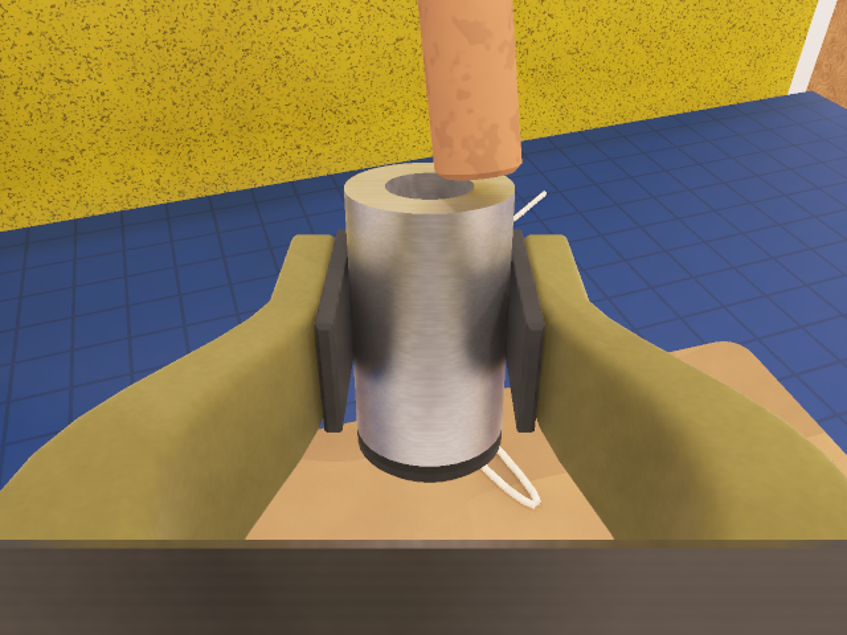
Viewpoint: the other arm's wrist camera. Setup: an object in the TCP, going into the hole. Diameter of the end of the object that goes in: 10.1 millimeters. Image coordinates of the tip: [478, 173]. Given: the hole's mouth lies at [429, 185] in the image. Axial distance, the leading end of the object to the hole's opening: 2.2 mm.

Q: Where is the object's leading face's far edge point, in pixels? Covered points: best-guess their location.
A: [477, 167]
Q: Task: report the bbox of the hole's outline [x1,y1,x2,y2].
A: [384, 172, 474, 199]
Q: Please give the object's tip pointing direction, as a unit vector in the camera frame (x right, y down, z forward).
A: [0.10, 0.94, 0.34]
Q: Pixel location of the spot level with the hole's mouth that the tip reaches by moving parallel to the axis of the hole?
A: [477, 191]
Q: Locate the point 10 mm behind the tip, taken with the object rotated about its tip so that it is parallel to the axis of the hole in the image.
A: [481, 83]
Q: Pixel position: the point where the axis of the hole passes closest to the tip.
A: [429, 167]
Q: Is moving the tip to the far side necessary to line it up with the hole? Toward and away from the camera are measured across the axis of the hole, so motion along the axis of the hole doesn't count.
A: Yes
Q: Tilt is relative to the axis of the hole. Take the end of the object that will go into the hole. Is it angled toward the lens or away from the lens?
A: Toward the lens
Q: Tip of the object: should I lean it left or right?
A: Left.
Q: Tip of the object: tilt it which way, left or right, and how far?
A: 6.1° to the left
